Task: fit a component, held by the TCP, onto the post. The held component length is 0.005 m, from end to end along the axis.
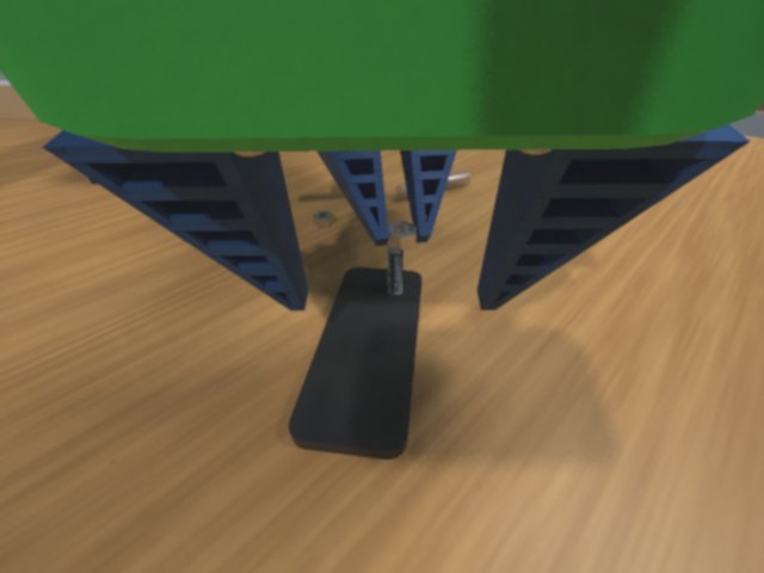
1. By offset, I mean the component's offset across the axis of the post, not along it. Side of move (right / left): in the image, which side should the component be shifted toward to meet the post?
Left
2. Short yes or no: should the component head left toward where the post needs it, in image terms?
Yes
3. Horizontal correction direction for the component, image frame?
left
